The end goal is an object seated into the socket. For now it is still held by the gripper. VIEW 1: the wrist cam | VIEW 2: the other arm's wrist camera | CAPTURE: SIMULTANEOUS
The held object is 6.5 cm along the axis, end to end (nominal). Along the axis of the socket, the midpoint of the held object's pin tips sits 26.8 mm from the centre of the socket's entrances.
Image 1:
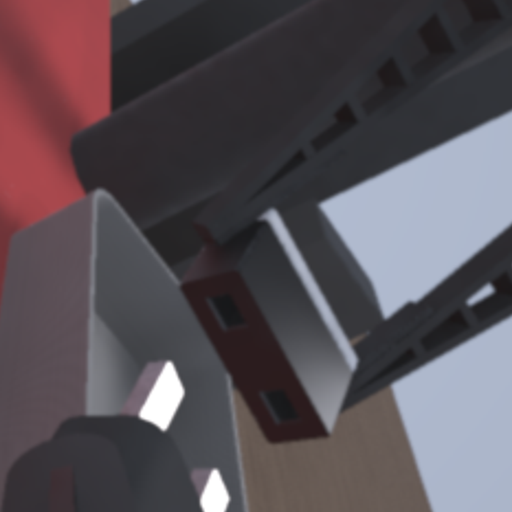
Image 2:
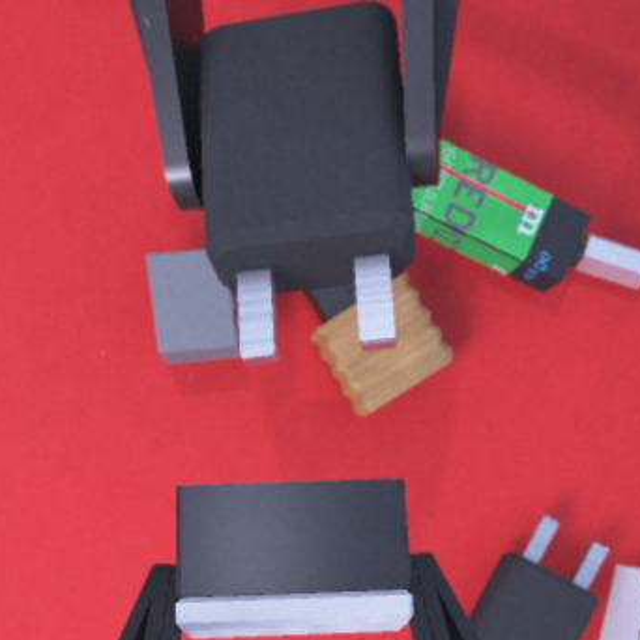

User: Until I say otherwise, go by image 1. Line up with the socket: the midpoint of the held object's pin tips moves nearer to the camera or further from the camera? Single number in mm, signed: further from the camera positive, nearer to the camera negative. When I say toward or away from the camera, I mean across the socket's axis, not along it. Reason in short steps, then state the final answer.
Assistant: Image 1: leading end at x=189, y=429, socket at x=253, y=359
Image 2: leading end at x=318, y=353, socket at x=291, y=494
Let g be the gap along the axis, d the offset away from image 1's camera, and s the offset to the right in image 1
s ≈ -4.5 mm
In image 1 it looks 15.4 mm out along the axis: 0.68 g + 0.73 d + 0.01 s = 15.4
In image 2 it looks 25.6 mm out along the axis: 0.95 g - 0.23 d + 0.19 s = 25.6
Solving: g = 26.9 mm, d = -3.9 mm
Final answer: 3.9
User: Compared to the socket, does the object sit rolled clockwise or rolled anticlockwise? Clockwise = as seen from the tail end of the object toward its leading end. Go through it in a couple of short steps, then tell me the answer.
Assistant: Across its leading end, its midline runs from x=179, y=429 to x=200, y=429
Matched to the socket, that would run from x=179, y=431 to x=199, y=427
So it's rolled about 9° clockwise
Final answer: Clockwise
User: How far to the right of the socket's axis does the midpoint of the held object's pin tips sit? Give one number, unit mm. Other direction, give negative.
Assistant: -4.5
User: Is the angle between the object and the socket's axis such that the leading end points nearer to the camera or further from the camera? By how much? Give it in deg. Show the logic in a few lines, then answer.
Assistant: If it were straight, the object would be seen about 48° from end-on
It's seen about 47° from end-on
Its tail end leans 48 - 47 = 1° nearer to the camera, so its leading end points further from the camera
Final answer: 1° further
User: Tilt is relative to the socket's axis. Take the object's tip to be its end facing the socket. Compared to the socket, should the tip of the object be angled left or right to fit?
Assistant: Right.
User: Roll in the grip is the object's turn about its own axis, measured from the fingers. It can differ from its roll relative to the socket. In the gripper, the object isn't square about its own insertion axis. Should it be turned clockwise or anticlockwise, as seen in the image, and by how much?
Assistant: clockwise, 6°
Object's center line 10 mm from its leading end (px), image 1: x=169, y=471
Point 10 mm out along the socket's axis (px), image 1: x=237, y=393
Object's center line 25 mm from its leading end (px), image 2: x=310, y=230
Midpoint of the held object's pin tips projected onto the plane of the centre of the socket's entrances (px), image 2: x=324, y=493
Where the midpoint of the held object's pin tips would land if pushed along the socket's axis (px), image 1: x=239, y=335
